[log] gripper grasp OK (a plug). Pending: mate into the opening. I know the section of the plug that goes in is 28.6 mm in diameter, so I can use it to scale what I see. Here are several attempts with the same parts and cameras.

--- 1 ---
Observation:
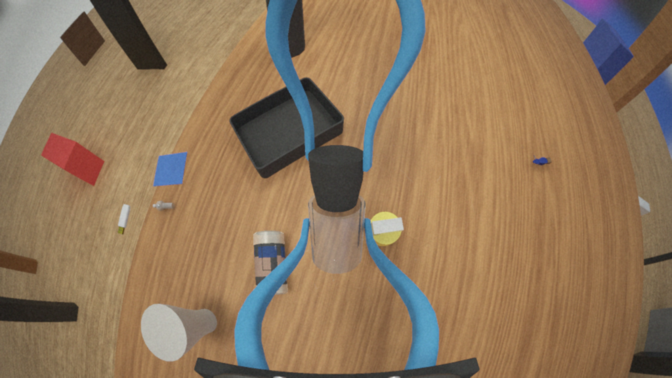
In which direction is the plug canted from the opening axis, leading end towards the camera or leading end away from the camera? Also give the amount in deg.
0°
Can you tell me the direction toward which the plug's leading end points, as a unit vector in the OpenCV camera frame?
[0.00, 0.88, 0.48]

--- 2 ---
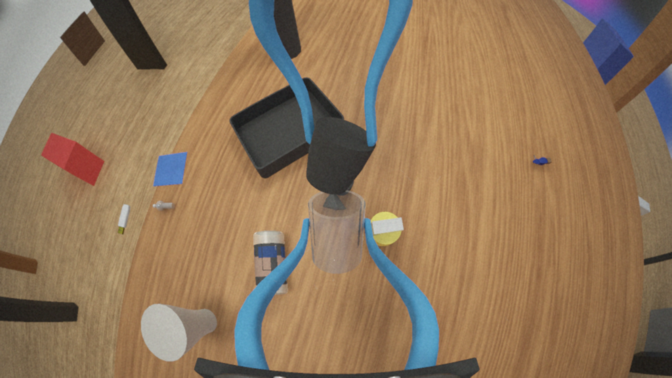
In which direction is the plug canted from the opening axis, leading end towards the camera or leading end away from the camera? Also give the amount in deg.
Away, 11°
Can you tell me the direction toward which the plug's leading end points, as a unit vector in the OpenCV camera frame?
[-0.33, 0.74, 0.59]

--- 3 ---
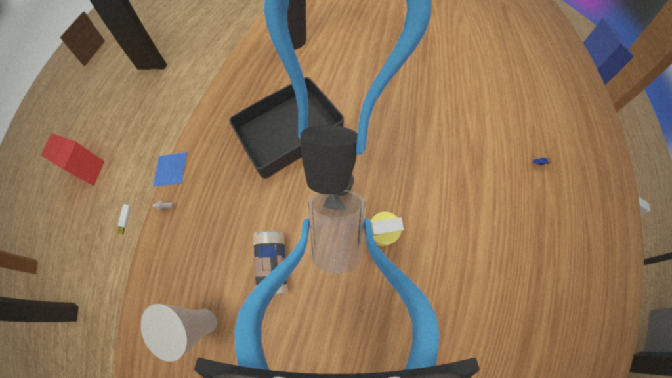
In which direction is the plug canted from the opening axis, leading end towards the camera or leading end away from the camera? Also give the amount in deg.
Away, 5°
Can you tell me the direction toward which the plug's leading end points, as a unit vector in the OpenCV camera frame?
[-0.06, 0.84, 0.55]

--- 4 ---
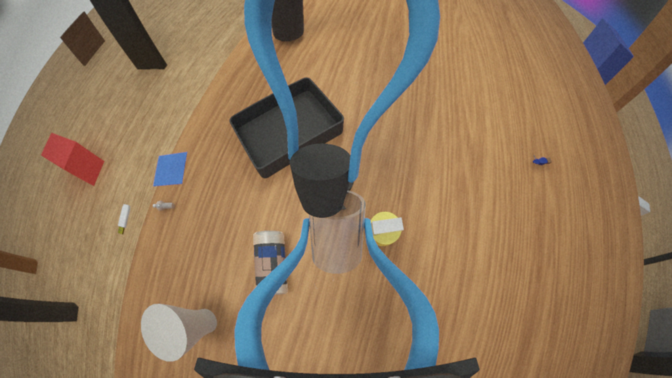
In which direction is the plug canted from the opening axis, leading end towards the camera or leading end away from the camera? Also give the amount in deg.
Away, 14°
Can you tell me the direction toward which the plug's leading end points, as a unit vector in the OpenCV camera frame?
[-0.01, 0.73, 0.68]

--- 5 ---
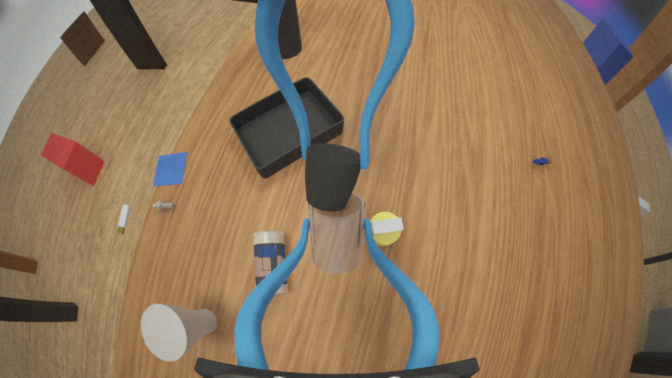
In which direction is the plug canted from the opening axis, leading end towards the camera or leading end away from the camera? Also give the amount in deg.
0°
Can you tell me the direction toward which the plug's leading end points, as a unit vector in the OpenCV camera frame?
[-0.18, 0.87, 0.46]
